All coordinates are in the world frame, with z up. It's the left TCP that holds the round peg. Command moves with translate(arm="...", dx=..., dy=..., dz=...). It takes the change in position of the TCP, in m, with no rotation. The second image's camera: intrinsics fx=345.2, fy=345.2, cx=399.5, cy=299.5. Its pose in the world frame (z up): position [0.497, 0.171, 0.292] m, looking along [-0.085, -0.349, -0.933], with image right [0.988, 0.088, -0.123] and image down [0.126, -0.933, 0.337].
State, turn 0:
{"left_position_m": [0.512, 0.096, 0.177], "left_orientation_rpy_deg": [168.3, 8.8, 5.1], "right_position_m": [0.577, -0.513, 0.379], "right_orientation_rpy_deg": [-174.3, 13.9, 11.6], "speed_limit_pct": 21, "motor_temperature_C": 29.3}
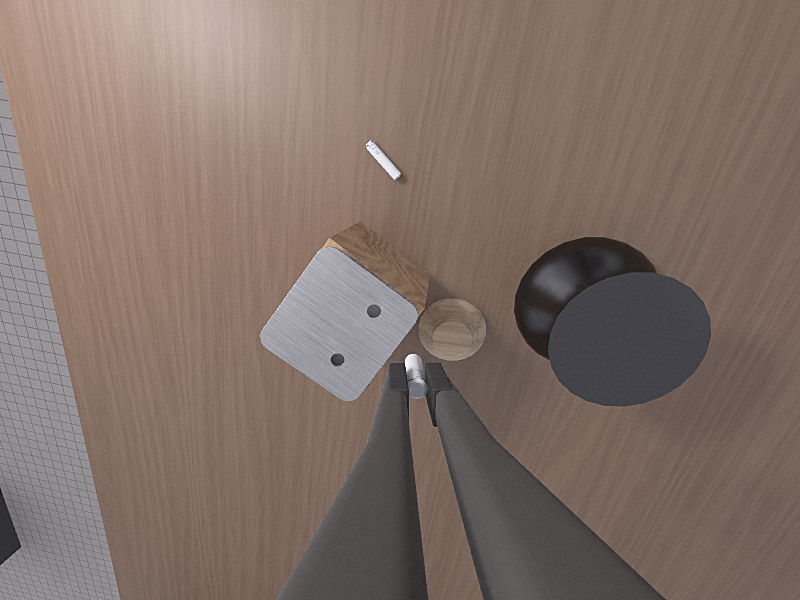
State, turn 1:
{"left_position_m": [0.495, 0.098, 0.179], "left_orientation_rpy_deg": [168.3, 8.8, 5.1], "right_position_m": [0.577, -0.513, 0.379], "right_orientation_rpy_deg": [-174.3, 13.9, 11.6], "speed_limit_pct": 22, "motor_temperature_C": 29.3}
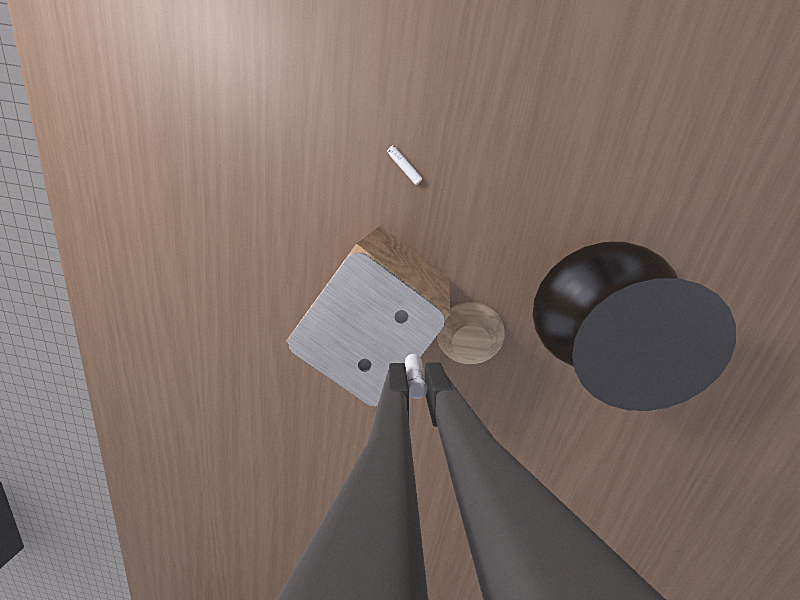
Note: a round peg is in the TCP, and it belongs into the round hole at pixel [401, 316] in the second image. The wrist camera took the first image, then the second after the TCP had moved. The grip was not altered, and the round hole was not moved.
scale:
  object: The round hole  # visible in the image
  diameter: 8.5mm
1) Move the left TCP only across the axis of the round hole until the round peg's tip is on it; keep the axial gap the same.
translate(arm="left", dx=-0.004, dy=0.008, dz=-0.001)
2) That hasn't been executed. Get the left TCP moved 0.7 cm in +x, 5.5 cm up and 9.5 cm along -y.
translate(arm="left", dx=0.007, dy=-0.095, dz=0.055)
